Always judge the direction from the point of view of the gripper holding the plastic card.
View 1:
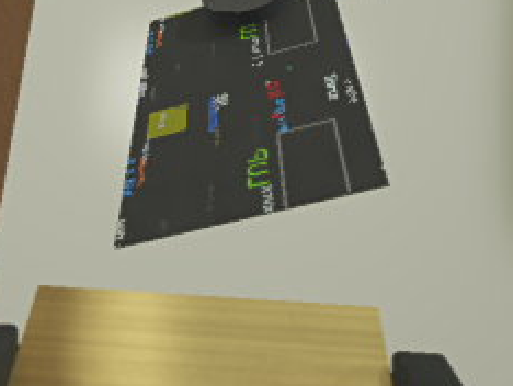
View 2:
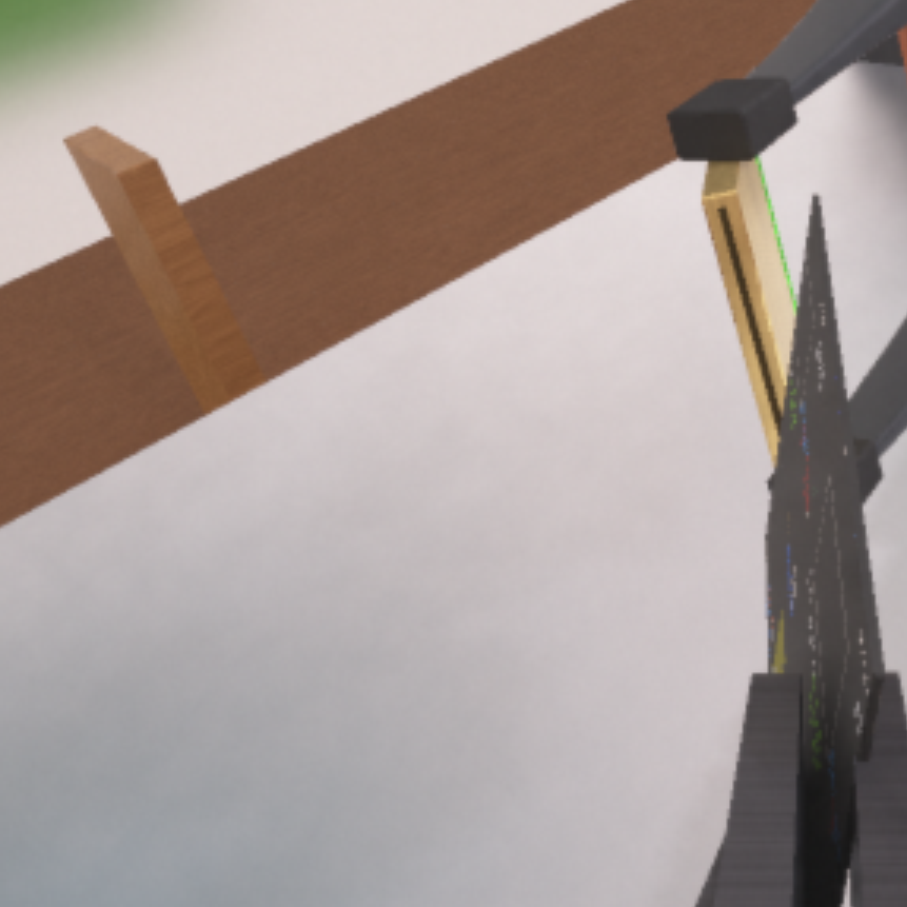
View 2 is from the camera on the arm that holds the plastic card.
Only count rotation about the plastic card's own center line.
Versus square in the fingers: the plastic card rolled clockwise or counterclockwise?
clockwise
